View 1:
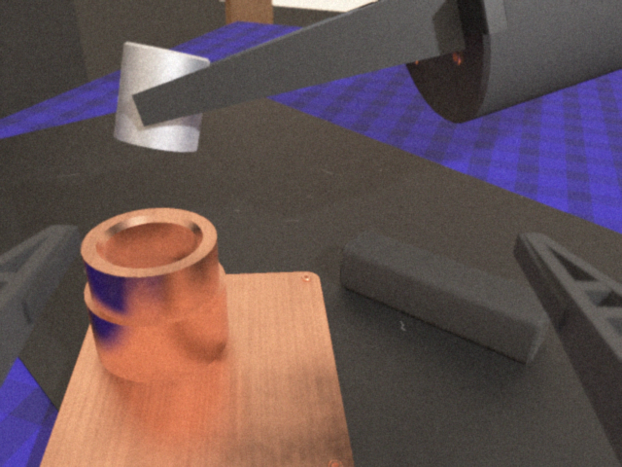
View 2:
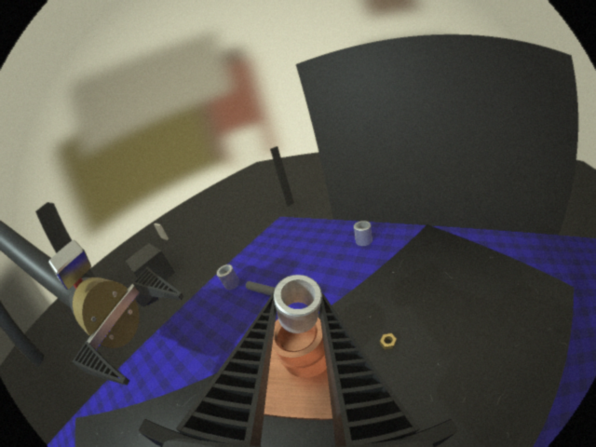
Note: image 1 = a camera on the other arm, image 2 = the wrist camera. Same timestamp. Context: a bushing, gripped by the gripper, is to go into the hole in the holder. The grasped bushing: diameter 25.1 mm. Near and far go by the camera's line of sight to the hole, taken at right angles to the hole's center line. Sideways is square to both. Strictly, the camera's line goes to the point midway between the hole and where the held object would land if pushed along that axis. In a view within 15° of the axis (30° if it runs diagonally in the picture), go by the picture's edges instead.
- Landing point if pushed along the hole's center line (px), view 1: x=166, y=223
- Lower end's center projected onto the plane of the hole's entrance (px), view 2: x=307, y=336
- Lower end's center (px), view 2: x=297, y=314
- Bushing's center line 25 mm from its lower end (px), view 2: x=297, y=296
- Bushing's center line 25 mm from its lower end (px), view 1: x=166, y=60
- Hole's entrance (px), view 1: x=150, y=239
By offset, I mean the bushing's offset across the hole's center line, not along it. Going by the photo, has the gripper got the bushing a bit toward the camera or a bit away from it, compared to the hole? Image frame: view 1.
A bit away from the camera, 9.0 mm.
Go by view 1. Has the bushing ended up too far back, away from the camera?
Yes
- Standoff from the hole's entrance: 29.0 mm
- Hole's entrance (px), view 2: x=295, y=332
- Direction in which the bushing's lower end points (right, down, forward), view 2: [0.00, 0.75, 0.66]
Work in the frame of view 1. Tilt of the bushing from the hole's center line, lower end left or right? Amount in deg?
Left, 14°
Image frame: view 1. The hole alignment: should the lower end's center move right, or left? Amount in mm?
Left, 5.7 mm
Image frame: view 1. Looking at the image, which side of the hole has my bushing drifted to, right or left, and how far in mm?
Right, 5.7 mm
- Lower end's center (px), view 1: x=156, y=142
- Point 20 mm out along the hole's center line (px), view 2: x=287, y=318
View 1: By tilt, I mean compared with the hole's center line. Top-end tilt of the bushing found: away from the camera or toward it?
The top end is tilted 13° away from the camera.
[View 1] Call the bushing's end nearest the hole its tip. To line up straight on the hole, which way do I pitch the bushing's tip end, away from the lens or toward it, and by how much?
Away from the lens, 13°
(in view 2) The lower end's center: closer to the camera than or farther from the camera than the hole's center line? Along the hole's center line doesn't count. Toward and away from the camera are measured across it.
Closer
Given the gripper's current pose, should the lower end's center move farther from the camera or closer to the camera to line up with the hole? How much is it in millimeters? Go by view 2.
Farther, 8.1 mm
